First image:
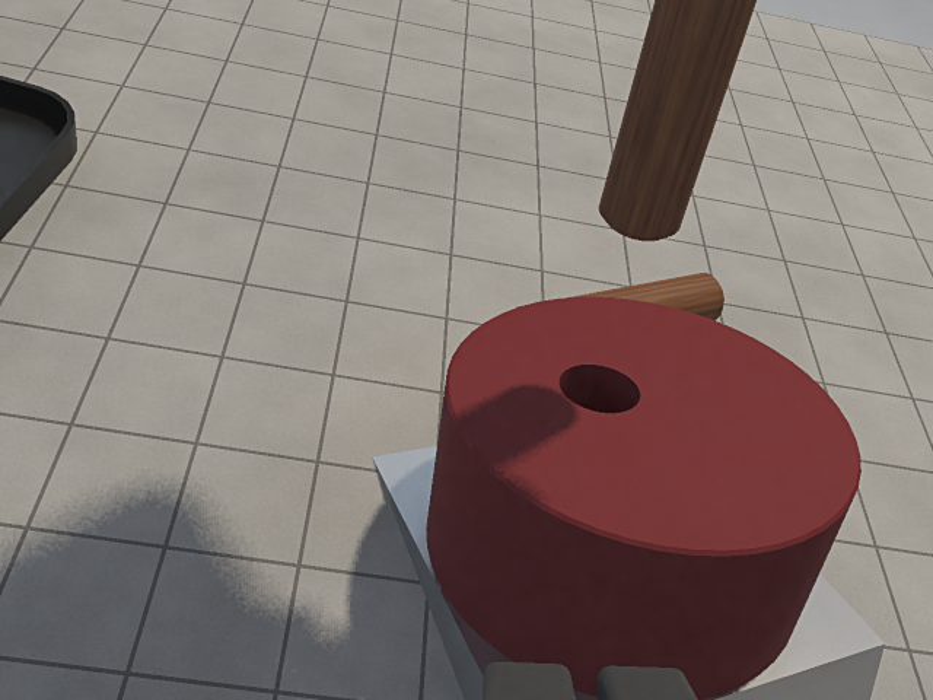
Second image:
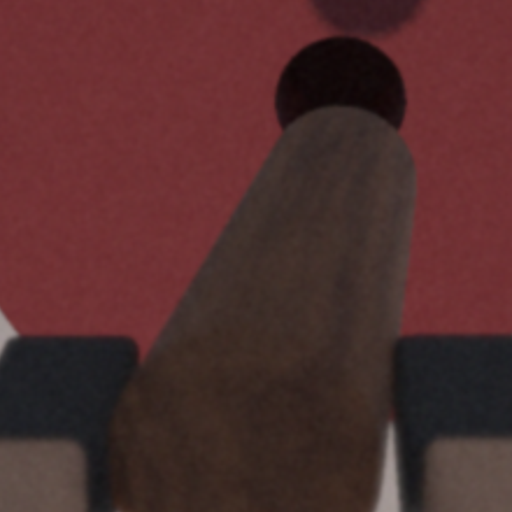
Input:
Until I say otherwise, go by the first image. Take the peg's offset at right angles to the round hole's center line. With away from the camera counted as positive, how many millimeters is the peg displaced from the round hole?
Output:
-0.9 mm
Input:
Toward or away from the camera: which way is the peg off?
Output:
Toward the camera
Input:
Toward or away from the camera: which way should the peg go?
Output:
Away from the camera
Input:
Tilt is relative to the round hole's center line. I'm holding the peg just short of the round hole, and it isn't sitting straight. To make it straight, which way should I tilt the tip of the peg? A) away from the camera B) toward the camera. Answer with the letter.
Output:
B
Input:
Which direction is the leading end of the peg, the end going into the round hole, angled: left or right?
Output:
left
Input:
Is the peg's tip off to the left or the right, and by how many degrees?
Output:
The left, 3°
